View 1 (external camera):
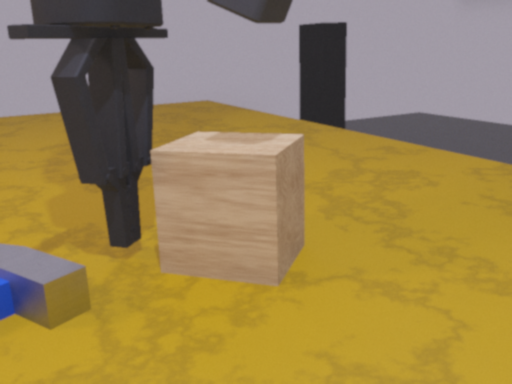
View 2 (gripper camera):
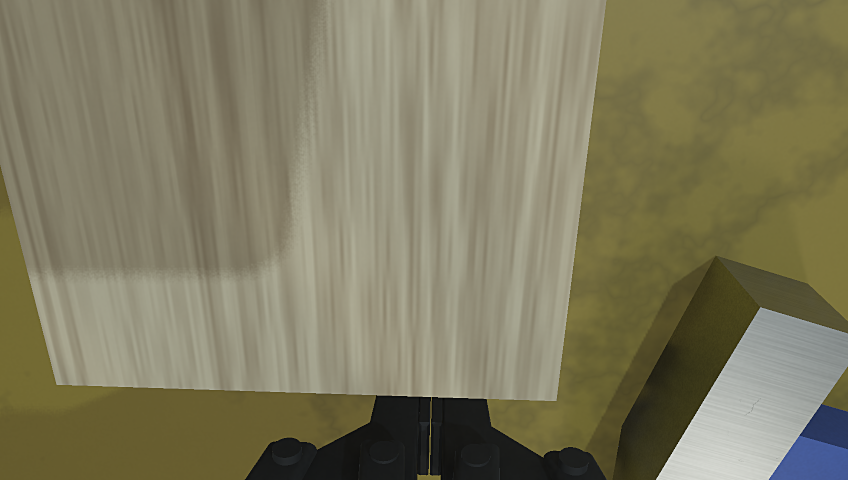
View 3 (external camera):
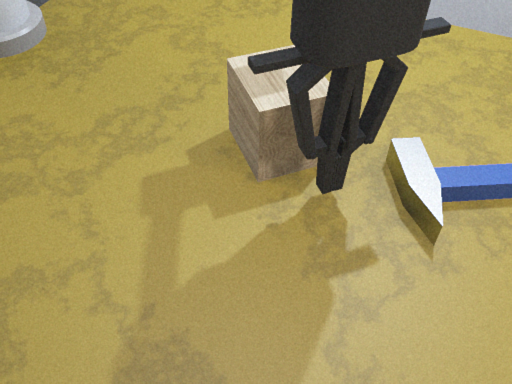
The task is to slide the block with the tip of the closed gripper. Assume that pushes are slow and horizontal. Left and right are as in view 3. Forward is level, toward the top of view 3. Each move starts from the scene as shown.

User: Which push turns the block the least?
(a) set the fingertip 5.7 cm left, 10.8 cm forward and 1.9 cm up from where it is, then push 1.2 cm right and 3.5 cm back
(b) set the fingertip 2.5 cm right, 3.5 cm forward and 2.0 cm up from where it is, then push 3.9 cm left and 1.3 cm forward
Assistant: (a)
